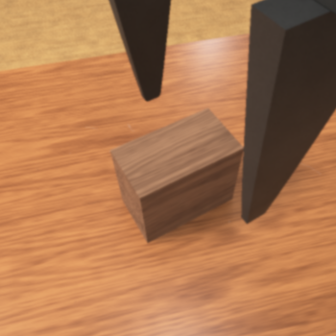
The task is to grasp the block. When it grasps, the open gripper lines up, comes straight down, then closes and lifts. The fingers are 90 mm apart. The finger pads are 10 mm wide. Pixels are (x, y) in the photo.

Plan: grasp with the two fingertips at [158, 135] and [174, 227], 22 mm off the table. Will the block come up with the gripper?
Yes
